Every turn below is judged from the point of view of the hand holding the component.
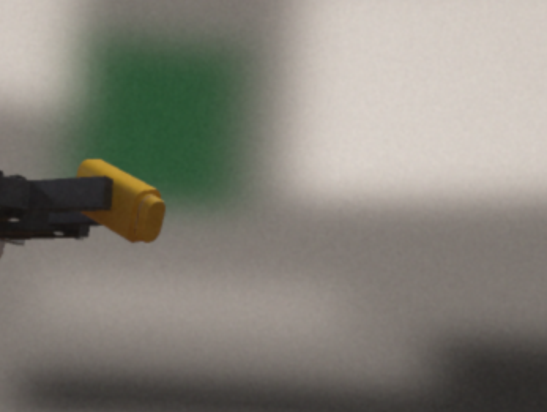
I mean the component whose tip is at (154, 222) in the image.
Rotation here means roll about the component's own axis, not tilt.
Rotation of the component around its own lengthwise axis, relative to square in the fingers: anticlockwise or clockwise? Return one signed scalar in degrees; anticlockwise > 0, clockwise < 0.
-20
